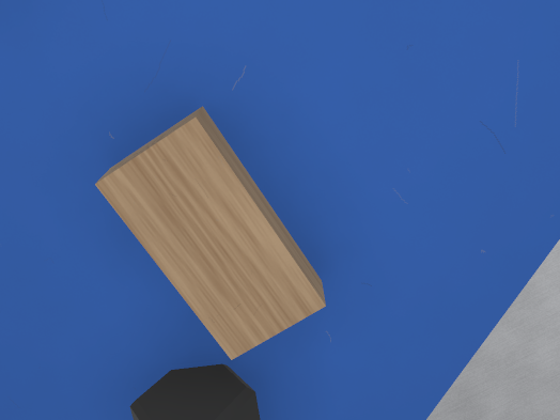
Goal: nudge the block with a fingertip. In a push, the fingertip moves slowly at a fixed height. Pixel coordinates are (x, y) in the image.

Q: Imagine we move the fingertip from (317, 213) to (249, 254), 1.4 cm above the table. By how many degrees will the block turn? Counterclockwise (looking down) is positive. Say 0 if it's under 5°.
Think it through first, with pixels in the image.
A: In the image, it goes mostly left.
The center of mass is at (217, 236).
The push's line passes below the center of mass.
Pushing left, below the center of mass, turns it clockwise.
Answer: -23
